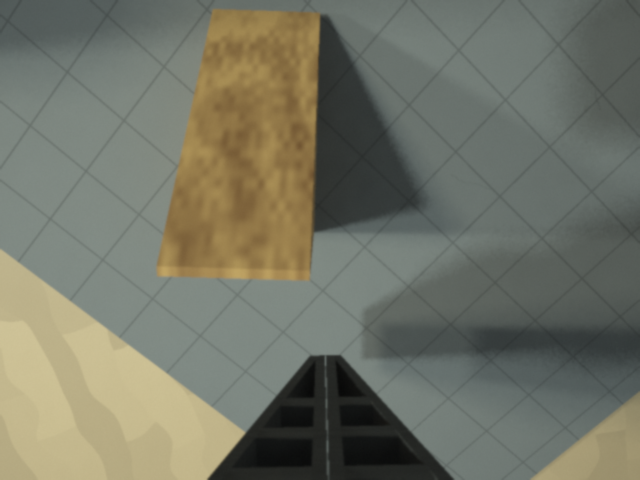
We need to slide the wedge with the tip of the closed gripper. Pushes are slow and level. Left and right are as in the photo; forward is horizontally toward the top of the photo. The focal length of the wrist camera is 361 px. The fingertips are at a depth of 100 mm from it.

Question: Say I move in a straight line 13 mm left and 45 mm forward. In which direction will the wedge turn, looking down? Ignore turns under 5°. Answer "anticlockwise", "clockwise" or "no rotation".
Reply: no rotation

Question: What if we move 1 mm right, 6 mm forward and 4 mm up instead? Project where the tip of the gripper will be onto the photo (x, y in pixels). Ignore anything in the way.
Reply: [328, 375]

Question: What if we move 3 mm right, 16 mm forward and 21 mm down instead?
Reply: [335, 299]

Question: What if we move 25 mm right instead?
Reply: [416, 384]
